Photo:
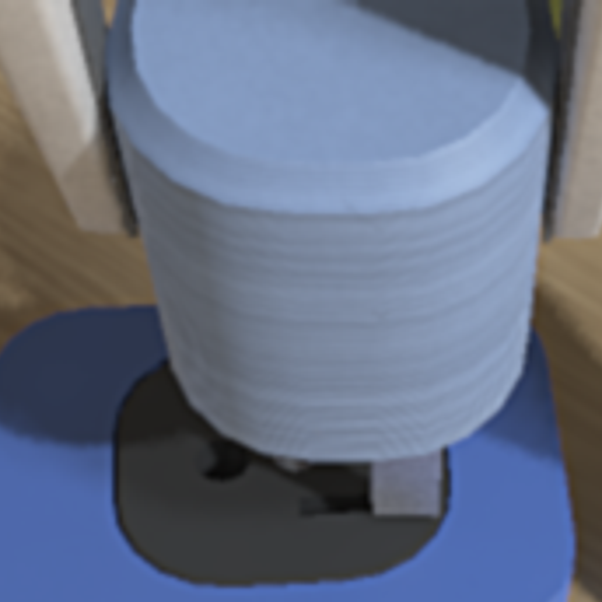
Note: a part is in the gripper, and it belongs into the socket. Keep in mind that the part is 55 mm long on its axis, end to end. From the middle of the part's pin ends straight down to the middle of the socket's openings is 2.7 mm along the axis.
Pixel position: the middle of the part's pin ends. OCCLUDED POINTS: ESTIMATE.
(355, 452)
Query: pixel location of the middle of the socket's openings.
(281, 457)
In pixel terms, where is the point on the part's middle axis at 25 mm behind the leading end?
(346, 296)
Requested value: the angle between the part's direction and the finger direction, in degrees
0.0°
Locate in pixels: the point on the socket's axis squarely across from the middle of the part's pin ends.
(279, 439)
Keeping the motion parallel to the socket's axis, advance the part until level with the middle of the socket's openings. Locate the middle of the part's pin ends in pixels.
(356, 470)
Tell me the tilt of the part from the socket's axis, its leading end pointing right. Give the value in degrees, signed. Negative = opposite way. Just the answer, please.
1.1
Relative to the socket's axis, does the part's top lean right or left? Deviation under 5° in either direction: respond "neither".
neither
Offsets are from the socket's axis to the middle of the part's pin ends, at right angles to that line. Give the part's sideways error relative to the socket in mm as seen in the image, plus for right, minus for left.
+7 mm
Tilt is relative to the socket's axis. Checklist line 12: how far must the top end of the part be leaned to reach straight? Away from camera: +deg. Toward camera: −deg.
9.5°
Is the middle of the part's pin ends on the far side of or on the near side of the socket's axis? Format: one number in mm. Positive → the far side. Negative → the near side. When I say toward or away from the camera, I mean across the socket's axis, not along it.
-2
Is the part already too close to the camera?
Yes
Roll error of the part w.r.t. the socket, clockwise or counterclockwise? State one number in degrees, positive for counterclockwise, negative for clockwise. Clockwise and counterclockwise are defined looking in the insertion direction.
-4.8
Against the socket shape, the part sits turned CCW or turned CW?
CW
